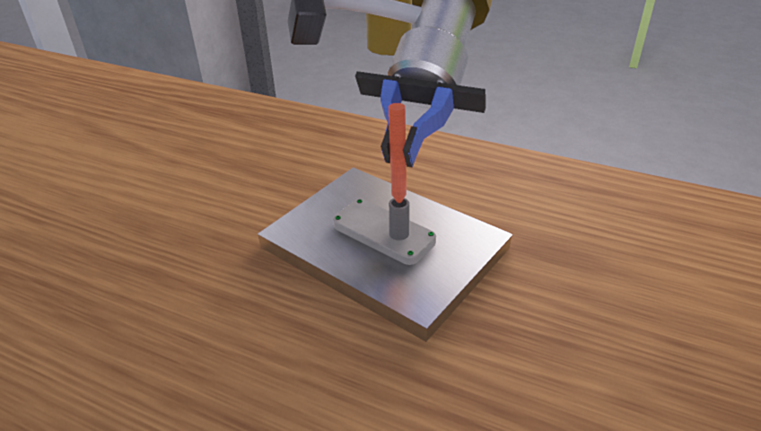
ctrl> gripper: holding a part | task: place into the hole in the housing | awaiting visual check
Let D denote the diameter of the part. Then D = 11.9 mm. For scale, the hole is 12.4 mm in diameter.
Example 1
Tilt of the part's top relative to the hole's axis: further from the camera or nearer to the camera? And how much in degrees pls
Further, 1.9°
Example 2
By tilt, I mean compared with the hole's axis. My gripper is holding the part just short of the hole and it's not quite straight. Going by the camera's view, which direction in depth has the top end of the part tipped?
Away from the camera
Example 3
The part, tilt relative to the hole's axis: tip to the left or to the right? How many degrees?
Right, 1.2°
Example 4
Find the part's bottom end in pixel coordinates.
(399, 201)
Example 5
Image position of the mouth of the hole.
(399, 202)
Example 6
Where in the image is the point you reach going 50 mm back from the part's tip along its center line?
(397, 145)
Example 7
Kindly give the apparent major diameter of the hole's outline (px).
16 px
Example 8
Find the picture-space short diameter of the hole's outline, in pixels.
9 px
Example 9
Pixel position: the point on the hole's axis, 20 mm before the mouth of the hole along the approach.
(399, 182)
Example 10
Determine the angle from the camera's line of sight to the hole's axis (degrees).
53.1°
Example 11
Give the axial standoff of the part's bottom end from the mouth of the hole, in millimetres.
1.5 mm
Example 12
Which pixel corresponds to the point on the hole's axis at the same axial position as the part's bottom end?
(399, 201)
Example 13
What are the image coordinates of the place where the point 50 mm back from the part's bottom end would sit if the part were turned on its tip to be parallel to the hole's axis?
(399, 146)
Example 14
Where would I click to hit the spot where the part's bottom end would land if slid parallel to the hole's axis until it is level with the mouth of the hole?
(399, 202)
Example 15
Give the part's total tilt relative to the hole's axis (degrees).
2.2°
